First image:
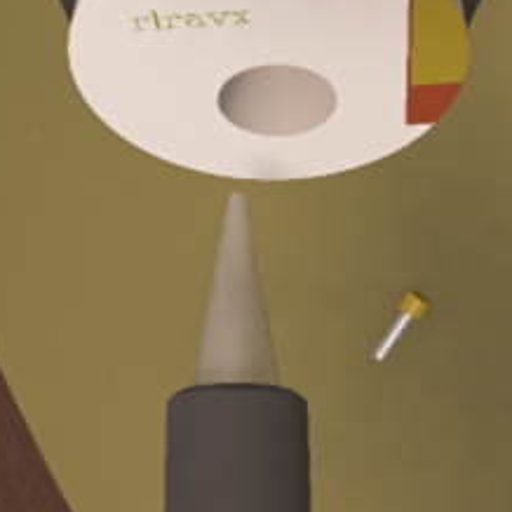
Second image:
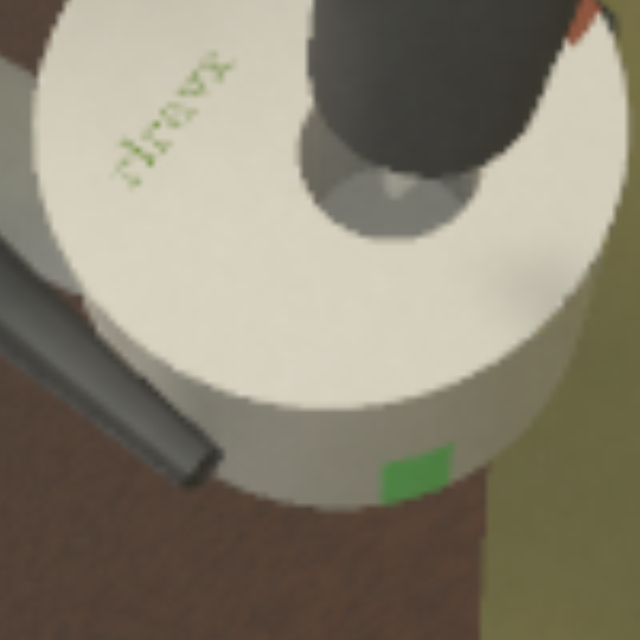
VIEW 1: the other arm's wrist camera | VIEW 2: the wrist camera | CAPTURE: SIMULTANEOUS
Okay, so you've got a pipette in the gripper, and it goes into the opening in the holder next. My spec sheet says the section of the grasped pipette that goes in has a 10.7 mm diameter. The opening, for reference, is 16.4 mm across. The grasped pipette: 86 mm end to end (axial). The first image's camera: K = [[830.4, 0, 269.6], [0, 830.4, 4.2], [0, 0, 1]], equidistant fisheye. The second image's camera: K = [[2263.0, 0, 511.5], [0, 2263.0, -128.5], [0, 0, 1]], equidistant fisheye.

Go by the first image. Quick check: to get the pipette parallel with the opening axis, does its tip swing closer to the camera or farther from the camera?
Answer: Farther

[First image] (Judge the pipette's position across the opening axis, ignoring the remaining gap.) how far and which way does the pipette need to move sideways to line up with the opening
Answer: 5 mm right

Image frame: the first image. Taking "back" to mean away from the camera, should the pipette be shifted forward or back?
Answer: forward

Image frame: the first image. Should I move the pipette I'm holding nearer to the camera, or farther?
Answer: I should move it nearer.
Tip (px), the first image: [237, 195]
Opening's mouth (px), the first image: [277, 102]
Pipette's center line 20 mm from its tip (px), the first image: [237, 340]
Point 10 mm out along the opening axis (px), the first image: [276, 164]
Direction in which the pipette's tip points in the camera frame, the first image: [-0.02, -0.77, 0.64]
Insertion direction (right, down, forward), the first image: [0.01, -0.72, 0.69]
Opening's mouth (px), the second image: [391, 151]
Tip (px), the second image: [395, 185]
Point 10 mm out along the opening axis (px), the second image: [392, 110]
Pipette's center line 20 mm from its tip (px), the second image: [416, 103]
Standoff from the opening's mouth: 12 mm
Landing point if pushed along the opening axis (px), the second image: [395, 230]
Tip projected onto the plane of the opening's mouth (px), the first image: [240, 123]
